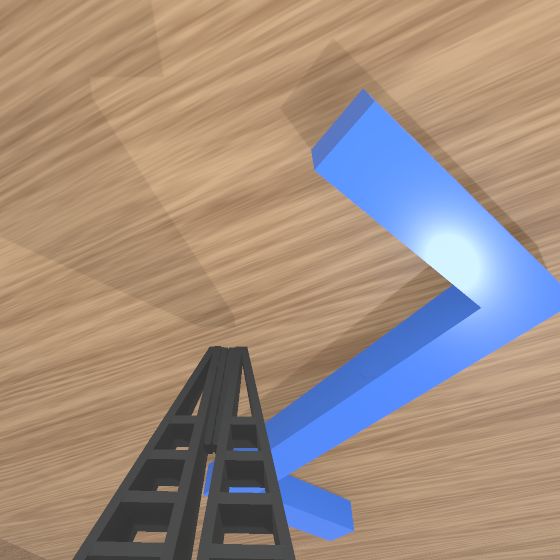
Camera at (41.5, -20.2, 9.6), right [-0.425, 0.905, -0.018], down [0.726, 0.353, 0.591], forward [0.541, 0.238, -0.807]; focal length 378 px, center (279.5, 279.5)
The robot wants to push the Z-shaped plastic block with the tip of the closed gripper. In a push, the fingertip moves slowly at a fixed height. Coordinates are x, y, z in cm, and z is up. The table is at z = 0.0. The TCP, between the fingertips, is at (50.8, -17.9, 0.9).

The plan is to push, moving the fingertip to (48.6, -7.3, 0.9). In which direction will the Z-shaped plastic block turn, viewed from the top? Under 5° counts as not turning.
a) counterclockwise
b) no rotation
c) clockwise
c
